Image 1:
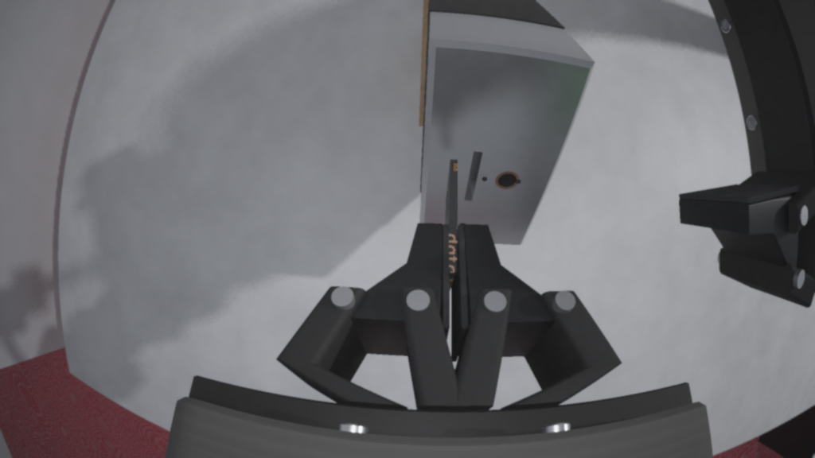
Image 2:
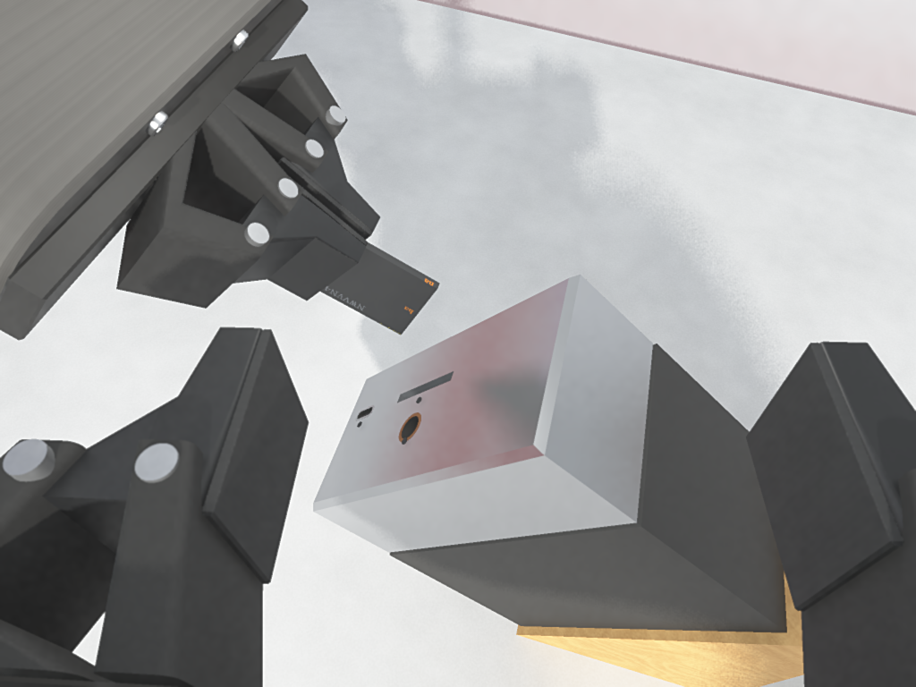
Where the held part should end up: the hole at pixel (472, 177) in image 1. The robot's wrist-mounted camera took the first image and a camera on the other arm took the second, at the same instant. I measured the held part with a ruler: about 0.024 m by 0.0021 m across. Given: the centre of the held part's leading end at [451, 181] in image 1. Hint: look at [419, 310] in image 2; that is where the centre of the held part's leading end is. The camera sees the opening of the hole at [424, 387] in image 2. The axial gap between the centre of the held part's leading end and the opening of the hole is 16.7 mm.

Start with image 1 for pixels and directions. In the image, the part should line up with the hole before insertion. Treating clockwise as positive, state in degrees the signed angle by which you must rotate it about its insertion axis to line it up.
+2°
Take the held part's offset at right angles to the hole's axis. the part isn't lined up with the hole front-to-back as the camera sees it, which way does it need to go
back, away from the camera
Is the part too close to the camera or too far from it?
Too close
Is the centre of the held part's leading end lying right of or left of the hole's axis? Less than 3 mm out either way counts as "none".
Left
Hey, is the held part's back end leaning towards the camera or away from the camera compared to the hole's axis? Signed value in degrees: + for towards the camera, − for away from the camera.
-14
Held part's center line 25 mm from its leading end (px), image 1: [449, 259]
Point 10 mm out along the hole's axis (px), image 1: [475, 197]
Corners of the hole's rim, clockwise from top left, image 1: [473, 151], [482, 152], [472, 200], [464, 200]
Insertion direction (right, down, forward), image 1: [0.06, -0.79, 0.61]
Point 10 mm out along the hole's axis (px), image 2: [397, 368]
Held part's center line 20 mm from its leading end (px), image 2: [352, 273]
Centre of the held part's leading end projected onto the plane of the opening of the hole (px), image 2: [464, 345]
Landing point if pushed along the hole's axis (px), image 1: [449, 147]
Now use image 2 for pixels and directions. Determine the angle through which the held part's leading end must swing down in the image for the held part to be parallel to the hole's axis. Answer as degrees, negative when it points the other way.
8
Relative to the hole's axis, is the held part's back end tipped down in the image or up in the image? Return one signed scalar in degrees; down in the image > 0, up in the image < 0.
8
